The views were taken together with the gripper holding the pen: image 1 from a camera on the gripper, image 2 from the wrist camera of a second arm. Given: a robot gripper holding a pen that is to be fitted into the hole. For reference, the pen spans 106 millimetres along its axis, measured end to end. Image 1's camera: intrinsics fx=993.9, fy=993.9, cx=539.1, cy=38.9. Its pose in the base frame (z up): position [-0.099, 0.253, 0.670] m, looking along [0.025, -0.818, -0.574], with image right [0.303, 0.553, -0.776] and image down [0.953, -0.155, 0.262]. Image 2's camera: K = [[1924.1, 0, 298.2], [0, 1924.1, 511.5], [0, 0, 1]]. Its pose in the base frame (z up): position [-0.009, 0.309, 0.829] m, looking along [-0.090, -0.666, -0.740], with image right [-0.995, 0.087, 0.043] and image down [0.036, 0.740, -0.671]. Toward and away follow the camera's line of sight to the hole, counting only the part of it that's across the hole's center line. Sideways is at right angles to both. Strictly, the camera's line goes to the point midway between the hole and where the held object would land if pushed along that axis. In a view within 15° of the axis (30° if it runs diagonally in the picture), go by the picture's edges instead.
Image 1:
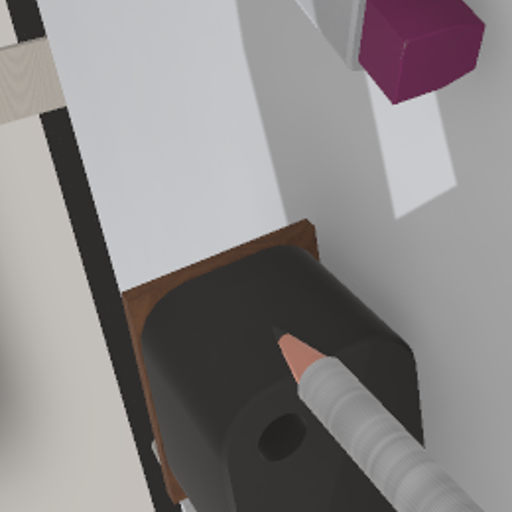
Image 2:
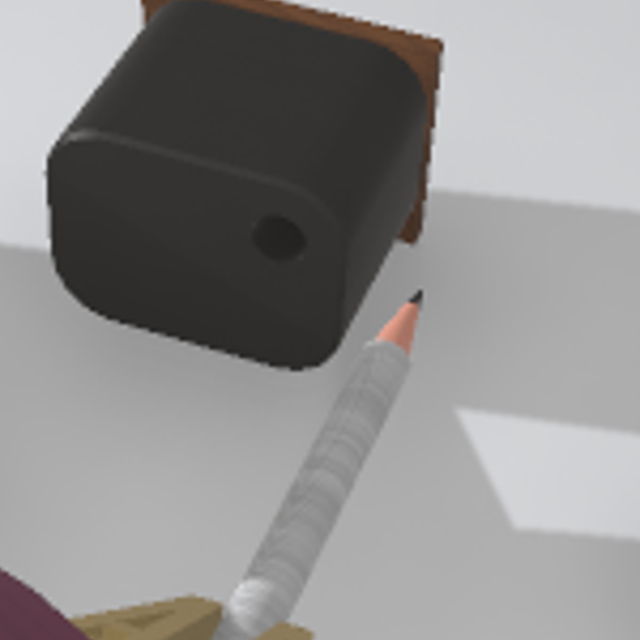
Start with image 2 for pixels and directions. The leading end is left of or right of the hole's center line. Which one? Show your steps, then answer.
Leading end at (420, 291), hole at (278, 239)
Gap along the axis ≈ 1.9 mm
Pushed straight in, it lands at (423, 284)
Its miss has a component of 149.0 px right
Scale that way ≈ 5.96 px/mm
Offset = 149.0 / 5.96 = 25.0 mm
Answer: right
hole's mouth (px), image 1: (282, 437)
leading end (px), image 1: (274, 328)
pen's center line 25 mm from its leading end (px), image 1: (341, 402)
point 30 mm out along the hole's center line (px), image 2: (211, 351)
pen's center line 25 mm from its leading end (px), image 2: (371, 388)
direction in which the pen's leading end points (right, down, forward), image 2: [0.35, -0.68, 0.64]
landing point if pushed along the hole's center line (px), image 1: (270, 323)

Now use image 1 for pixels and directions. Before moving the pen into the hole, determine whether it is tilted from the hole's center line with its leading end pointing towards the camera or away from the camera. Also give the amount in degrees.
0°
